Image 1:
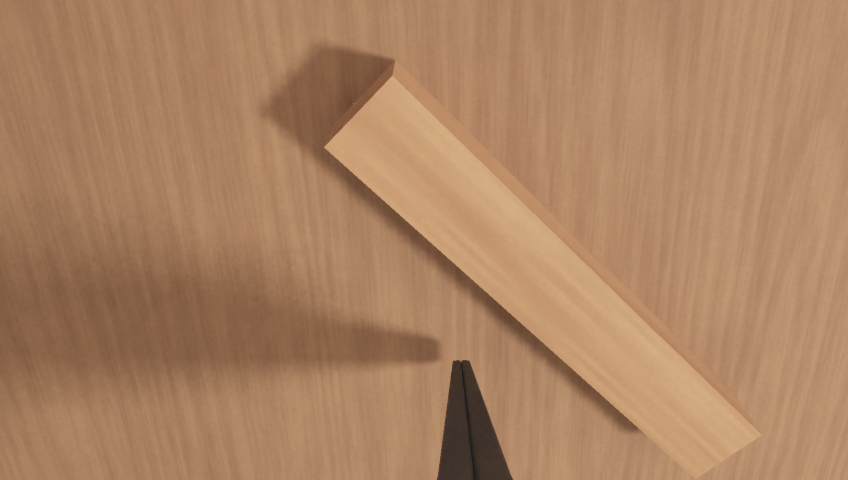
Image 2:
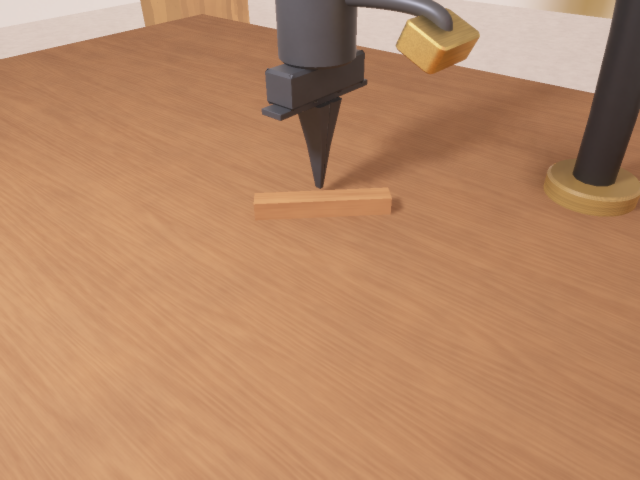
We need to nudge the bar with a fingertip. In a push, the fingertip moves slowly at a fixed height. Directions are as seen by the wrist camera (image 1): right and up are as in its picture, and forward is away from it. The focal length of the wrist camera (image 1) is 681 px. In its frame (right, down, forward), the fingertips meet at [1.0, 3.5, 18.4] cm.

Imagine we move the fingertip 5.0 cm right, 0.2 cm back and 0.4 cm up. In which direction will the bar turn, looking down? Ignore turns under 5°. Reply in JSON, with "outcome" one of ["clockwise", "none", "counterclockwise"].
{"outcome": "counterclockwise"}

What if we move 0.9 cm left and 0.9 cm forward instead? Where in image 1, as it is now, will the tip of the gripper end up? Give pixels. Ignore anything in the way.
[426, 363]

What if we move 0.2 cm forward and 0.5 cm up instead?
[460, 350]
